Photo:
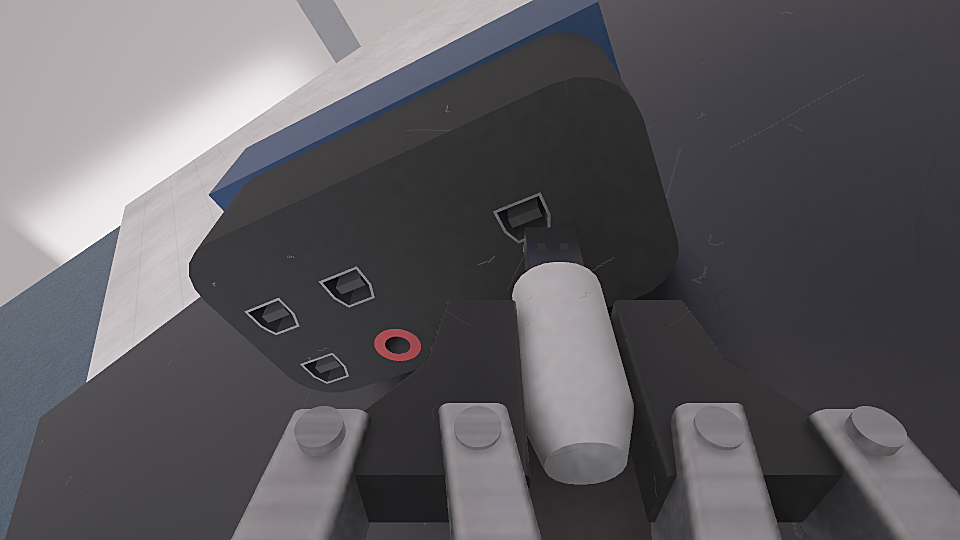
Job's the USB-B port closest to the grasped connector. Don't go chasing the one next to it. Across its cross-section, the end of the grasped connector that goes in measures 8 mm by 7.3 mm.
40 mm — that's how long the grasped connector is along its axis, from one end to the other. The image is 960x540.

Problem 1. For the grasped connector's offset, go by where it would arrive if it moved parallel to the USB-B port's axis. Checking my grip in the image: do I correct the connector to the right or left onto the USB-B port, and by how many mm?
Left, 3 mm
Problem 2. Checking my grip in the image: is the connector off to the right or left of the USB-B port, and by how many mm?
Right, 3 mm
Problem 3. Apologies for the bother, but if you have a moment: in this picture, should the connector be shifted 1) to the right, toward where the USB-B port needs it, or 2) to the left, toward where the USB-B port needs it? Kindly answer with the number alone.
2
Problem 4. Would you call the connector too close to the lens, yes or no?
Yes
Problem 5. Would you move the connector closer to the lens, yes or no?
No
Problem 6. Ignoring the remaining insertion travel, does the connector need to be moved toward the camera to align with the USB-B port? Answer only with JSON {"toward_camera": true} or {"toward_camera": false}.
{"toward_camera": false}
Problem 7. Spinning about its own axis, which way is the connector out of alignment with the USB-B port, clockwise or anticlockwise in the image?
It's out clockwise.
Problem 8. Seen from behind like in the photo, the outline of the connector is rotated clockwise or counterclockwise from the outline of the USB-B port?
clockwise
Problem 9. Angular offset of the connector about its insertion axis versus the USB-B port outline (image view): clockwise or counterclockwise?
clockwise
